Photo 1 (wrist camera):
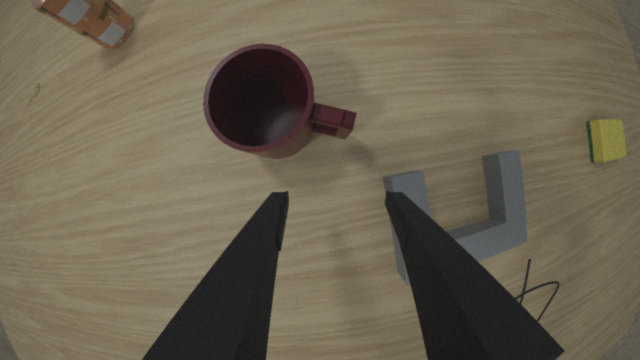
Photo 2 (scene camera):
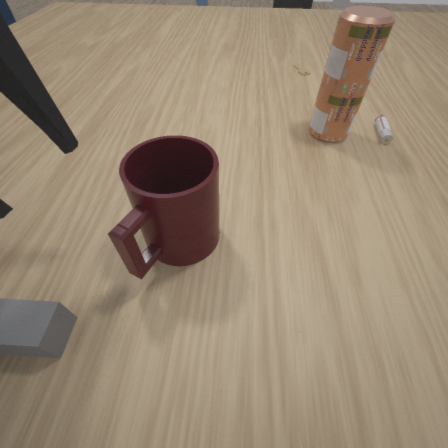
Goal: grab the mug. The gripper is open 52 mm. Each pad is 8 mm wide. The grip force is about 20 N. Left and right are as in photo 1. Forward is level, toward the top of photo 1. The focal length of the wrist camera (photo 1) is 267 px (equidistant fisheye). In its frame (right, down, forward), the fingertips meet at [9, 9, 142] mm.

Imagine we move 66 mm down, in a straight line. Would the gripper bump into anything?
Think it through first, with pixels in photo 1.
Path of the gripper's tip: [337, 197] to [331, 189]
Height above the table: 97 mm to 31 mm
Nothing is in the way.
Answer: No.
